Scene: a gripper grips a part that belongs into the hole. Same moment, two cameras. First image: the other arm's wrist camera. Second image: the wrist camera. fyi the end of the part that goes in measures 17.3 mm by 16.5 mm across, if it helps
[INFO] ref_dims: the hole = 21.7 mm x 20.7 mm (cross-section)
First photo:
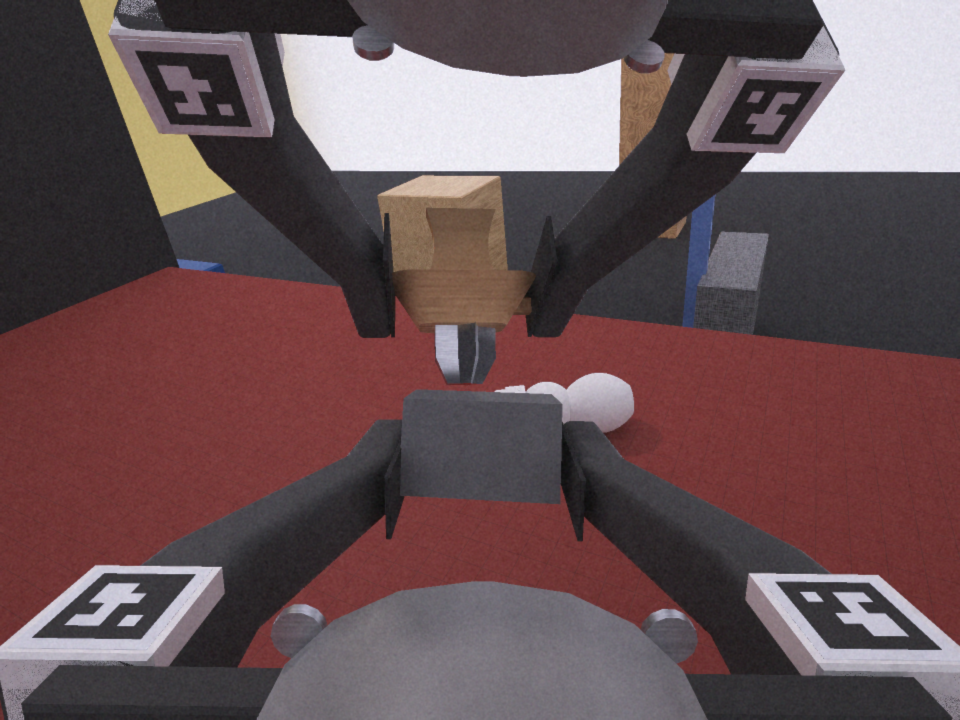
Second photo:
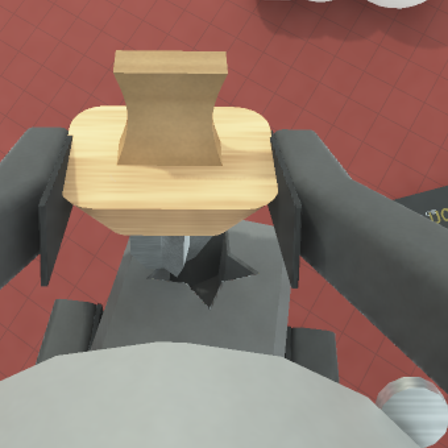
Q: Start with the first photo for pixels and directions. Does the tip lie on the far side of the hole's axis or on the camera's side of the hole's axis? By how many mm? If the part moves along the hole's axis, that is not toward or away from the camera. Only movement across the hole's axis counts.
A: camera's side, 3 mm
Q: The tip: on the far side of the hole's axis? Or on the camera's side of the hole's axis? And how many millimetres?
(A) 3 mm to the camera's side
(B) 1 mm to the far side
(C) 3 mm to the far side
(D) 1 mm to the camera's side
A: A
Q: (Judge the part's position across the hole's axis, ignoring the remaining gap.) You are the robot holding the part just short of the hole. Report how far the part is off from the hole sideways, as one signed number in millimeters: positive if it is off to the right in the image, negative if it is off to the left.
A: -7 mm
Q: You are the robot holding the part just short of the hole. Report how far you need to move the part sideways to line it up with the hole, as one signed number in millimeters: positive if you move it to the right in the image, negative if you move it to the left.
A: +7 mm
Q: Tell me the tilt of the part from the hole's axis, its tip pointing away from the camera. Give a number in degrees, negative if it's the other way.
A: 1
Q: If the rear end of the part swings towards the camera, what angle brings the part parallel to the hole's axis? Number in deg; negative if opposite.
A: -1
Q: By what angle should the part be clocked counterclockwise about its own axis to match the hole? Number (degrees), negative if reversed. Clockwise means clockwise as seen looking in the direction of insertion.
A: -11
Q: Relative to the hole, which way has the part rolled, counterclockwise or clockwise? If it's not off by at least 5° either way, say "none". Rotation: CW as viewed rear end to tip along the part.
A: counterclockwise
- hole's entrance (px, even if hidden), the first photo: (487, 398)
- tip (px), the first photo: (463, 384)
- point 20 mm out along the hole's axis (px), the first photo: (490, 327)
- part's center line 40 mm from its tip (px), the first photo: (460, 240)
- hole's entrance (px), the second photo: (201, 261)
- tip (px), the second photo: (168, 257)
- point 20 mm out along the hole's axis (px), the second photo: (210, 190)
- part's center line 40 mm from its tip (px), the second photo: (170, 99)
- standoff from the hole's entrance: 3 mm
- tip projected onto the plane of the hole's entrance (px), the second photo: (167, 269)
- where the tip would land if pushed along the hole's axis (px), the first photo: (462, 397)
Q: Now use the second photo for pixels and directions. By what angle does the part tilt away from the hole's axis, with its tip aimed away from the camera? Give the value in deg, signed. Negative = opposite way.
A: 1
